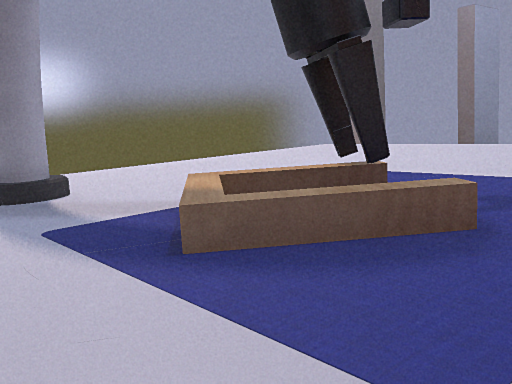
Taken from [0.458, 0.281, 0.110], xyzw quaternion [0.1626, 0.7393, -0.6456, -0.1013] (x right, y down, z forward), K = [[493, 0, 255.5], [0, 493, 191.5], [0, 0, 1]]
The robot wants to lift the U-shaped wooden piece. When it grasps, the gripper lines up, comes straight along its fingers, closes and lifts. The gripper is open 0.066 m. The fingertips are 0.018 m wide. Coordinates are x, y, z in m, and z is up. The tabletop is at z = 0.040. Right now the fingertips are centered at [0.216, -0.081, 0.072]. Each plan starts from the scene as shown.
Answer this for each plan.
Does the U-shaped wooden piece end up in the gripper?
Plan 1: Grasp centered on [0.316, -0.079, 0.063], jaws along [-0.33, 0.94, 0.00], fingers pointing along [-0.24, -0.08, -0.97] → No
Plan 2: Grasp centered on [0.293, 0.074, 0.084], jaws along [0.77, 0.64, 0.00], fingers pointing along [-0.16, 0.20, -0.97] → No
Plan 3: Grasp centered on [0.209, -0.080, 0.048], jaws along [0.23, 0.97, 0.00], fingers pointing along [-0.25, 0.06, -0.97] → Yes
